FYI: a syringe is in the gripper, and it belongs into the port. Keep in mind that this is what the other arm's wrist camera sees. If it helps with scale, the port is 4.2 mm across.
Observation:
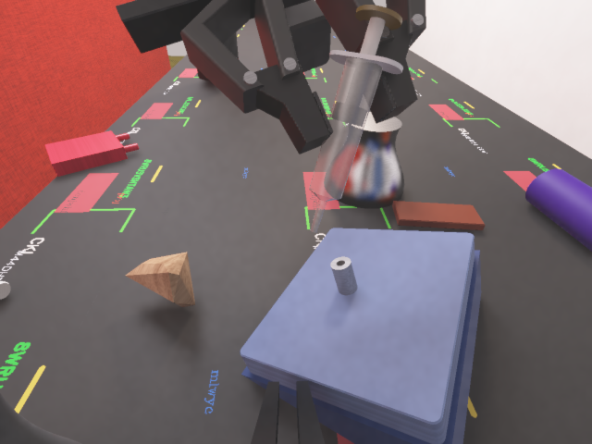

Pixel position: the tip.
(313, 231)
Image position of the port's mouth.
(340, 263)
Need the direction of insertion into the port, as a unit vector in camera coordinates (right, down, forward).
[0.29, 0.84, 0.45]
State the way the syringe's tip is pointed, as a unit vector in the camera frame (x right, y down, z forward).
[-0.26, 0.92, 0.28]
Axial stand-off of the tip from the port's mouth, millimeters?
19.8 mm
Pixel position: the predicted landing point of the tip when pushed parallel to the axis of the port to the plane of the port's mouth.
(324, 266)
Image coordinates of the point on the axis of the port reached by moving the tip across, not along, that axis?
(330, 227)
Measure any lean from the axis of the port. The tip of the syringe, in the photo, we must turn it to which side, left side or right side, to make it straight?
right
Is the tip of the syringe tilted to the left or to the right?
The tip is tilted to the left.
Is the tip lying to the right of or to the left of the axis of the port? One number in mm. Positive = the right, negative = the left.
-7.6
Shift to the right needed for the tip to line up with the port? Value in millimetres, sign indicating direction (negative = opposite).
7.6
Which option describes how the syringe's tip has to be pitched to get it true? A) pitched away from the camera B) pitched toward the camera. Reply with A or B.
A
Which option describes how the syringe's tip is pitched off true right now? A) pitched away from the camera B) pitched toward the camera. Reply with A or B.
B
